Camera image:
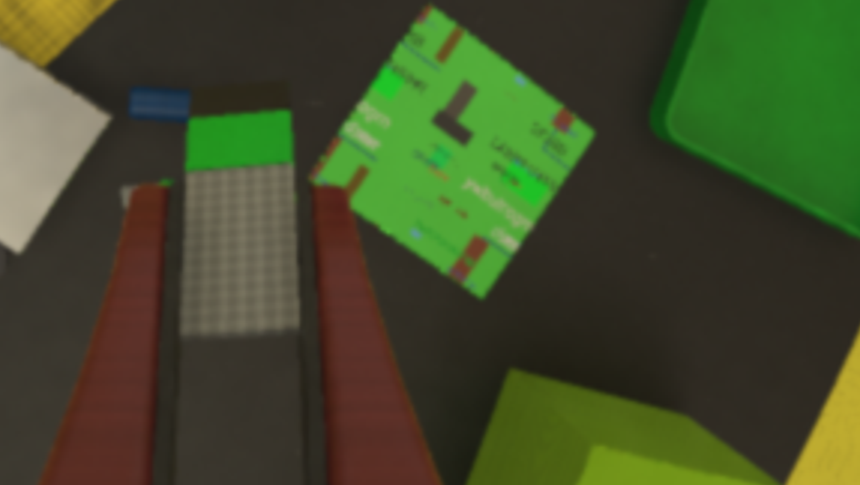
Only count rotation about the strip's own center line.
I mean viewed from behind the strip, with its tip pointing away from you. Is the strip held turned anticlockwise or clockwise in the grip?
Anticlockwise
